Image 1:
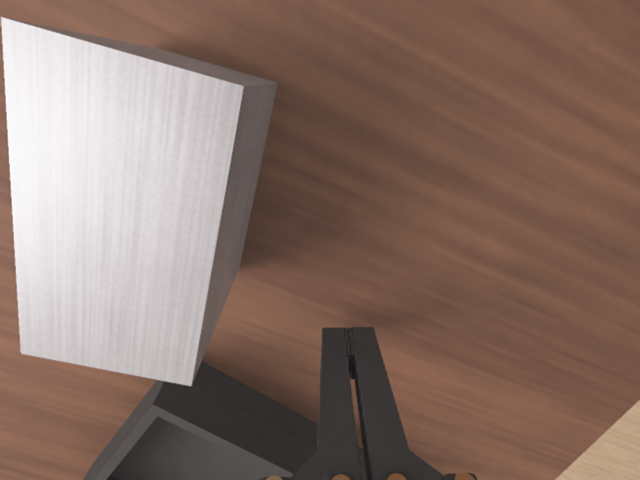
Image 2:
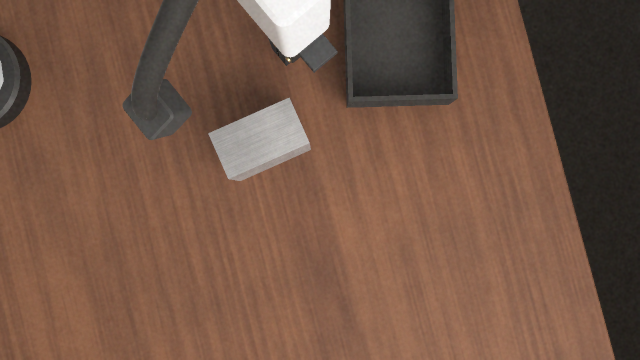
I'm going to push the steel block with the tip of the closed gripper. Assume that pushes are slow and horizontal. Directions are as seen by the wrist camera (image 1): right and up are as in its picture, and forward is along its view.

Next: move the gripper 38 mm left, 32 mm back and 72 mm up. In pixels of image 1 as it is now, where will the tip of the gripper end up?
[227, 124]

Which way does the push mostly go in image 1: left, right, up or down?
up

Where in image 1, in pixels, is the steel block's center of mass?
[170, 196]

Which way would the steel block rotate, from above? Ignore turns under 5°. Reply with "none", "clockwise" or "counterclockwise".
counterclockwise
